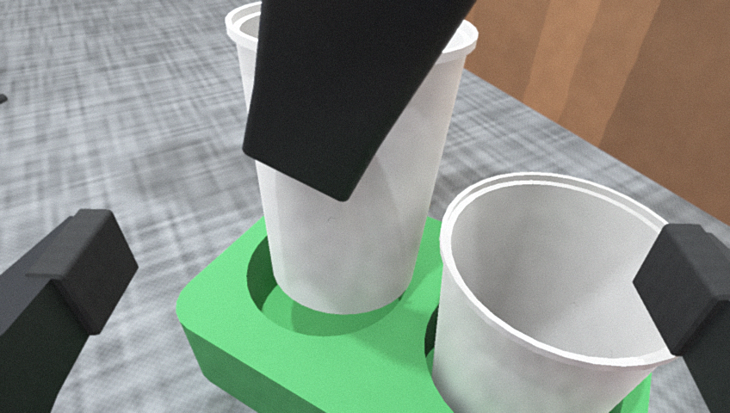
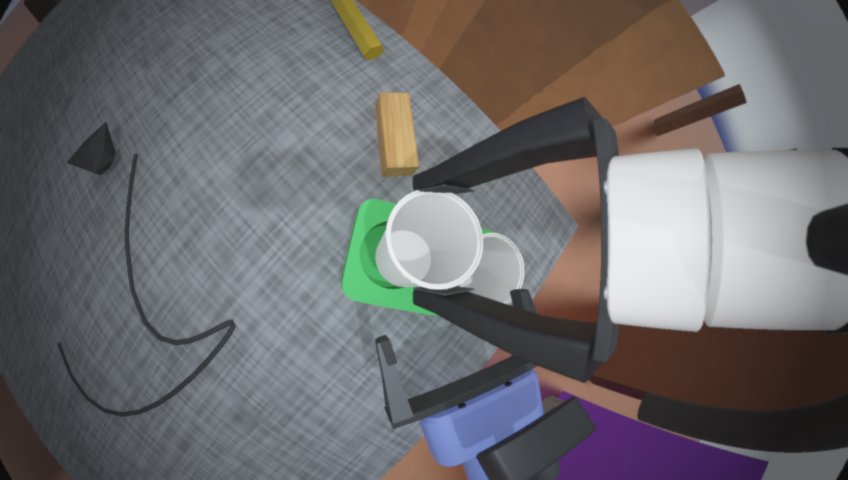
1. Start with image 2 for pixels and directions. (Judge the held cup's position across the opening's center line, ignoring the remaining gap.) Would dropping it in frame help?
No
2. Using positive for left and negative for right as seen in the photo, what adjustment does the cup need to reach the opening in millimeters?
+6.5 mm
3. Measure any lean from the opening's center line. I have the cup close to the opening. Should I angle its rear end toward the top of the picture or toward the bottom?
Bottom
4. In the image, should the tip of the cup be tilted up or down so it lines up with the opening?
up
